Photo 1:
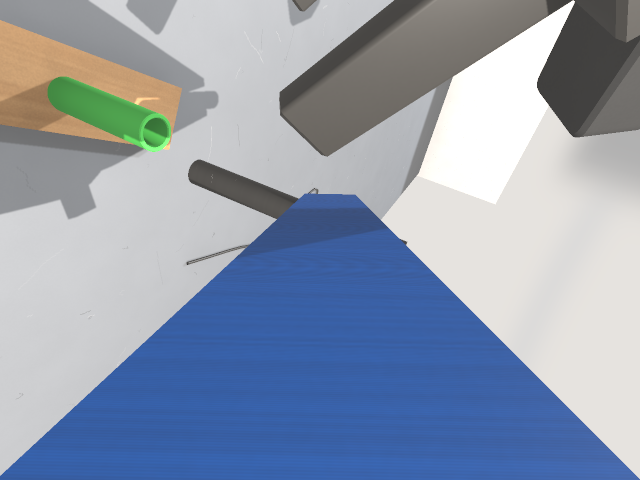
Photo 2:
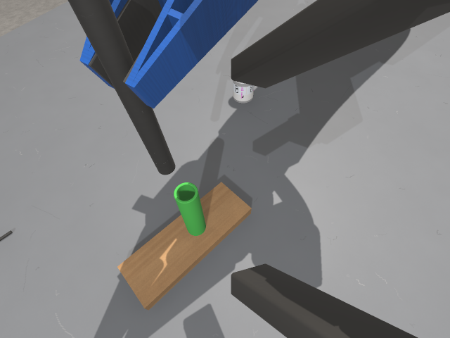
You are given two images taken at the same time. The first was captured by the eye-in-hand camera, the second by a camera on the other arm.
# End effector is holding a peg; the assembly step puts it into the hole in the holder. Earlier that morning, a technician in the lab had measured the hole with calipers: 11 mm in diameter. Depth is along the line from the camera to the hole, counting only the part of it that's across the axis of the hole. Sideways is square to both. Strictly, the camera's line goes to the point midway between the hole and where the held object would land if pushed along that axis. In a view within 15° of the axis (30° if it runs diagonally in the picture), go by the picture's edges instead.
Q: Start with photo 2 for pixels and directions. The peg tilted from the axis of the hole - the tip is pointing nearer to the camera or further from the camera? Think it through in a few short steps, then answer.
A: If it were straight, the peg would be seen about 39° from end-on
It's seen about 37° from end-on
Its tail end leans 39 - 37 = 2° nearer to the camera, so its tip points further from the camera
=> further
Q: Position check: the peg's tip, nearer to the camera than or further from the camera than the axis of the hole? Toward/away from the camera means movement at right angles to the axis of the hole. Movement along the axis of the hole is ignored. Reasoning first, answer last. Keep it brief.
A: Photo 2: tip at [166, 167], hole at [185, 192]
Photo 1: tip at [197, 171], hole at [156, 133]
Let g be the gap along the axis, d the offset away from photo 2's camera, and s the offset to the right in photo 2
s ≈ -5.5 mm
In photo 2 it looks 15.9 mm out along the axis: 0.53 g + 0.85 d + 0.03 s = 15.9
In photo 1 it looks 16.7 mm out along the axis: 0.68 g - 0.15 d - 0.71 s = 16.7
Solving: g = 20.2 mm, d = 6.3 mm
=> further
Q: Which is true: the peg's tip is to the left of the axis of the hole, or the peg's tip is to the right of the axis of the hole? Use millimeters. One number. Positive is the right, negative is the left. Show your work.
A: Tip at [166, 167], hole at [185, 192]
Gap along the axis ≈ 20.1 mm
Pushed straight in, it lands at [174, 187]
Its miss has a component of 9.4 px to the left
Scale that way ≈ 1.7 px/mm
Offset = 9.4 / 1.7 = 5.5 mm
=> -5.5
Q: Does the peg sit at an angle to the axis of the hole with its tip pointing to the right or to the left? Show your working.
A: Tip at [166, 167]
50 mm back along its center line: [131, 91]
If it were straight, that would be at [136, 87]
The difference has a component of 6.0 px to the left
At about 2.81 px/mm, that's 6.0 / 2.81 = 2.1 mm
Its tail end leans asin(2.1 / 50) = 2° that way, so its tip points to the right
=> right
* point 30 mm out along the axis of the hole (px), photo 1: [218, 159]
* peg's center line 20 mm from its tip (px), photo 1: [241, 190]
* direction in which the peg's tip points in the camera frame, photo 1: [-0.89, -0.38, 0.24]
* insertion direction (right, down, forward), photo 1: [-0.87, -0.40, 0.28]
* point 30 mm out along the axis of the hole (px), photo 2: [176, 161]
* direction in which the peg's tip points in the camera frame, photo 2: [0.05, 0.55, 0.83]
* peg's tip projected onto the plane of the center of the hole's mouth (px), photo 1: [158, 154]
